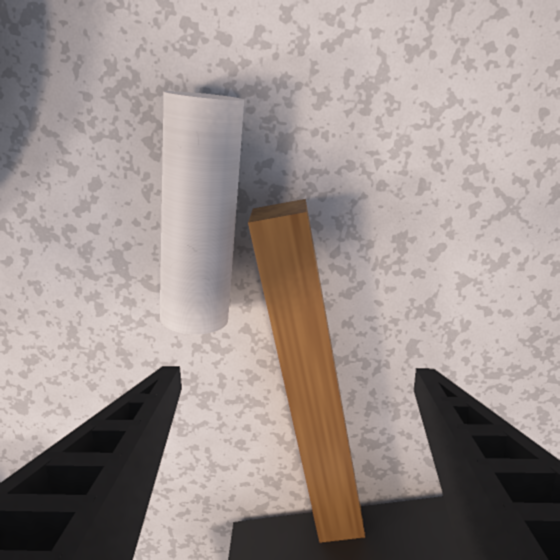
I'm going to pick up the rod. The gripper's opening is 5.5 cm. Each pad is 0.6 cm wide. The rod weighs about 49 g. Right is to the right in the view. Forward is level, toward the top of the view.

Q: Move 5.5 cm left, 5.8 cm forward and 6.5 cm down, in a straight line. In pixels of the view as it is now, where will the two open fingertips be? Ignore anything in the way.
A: [38, 104] and [211, 102]

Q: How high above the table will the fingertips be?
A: 3.7 cm

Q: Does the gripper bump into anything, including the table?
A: No

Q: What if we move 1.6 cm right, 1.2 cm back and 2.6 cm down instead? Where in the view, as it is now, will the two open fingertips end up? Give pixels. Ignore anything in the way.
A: [258, 363] and [448, 365]

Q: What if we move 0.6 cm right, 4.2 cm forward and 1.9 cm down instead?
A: [209, 185] and [439, 184]

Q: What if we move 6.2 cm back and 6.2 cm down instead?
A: [225, 426] and [366, 428]

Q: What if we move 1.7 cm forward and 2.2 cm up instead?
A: [148, 362] and [449, 364]

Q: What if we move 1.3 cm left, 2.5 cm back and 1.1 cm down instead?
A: [148, 433] and [347, 436]

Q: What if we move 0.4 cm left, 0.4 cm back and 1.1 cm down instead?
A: [176, 366] and [388, 368]

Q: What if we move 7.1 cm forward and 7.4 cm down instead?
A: [213, 58] and [387, 56]

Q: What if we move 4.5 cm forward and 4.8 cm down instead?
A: [204, 154] and [394, 153]
